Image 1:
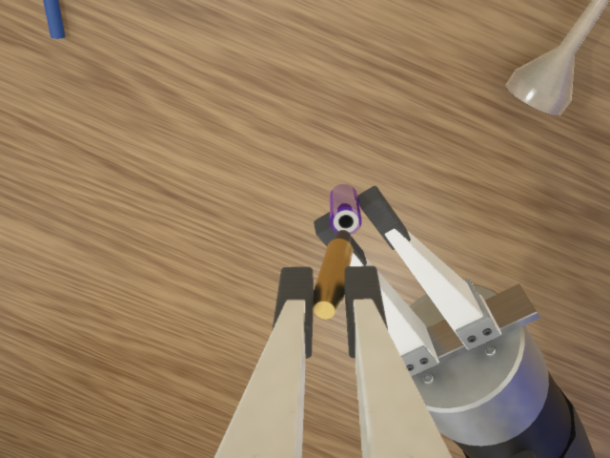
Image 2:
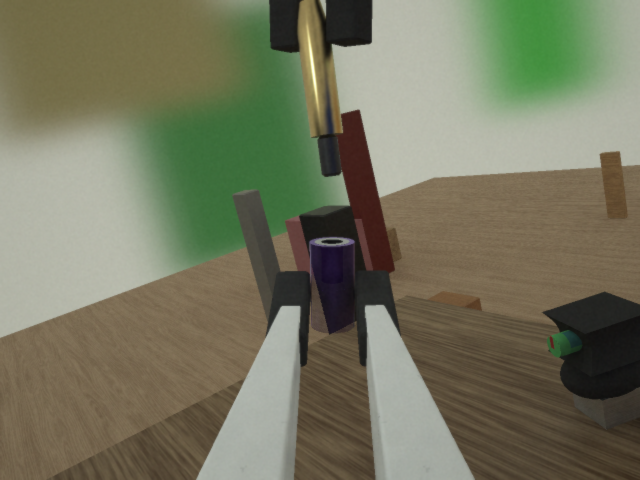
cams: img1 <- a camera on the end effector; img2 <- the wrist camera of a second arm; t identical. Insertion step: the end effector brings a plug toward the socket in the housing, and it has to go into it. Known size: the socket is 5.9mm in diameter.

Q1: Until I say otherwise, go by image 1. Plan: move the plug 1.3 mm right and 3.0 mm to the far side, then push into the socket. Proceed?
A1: Not yet. Swing the plug's tail end 8 degrees right, pivoting on its leading end. Then make that move, and slide it straight in.
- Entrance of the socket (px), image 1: [345, 221]
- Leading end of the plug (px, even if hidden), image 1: [343, 235]
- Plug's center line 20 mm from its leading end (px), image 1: [336, 263]
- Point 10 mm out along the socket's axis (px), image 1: [347, 233]
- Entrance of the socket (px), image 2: [332, 241]
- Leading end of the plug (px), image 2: [332, 176]
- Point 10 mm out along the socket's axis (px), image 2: [331, 205]
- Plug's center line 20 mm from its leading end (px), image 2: [322, 101]
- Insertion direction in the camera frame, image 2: [0.02, 0.98, 0.20]
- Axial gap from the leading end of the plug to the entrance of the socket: 17.5 mm
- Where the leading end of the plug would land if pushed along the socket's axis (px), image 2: [332, 239]
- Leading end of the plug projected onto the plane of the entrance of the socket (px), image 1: [342, 214]
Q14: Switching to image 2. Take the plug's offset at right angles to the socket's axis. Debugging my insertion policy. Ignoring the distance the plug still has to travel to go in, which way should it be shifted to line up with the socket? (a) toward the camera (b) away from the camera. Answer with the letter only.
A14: a
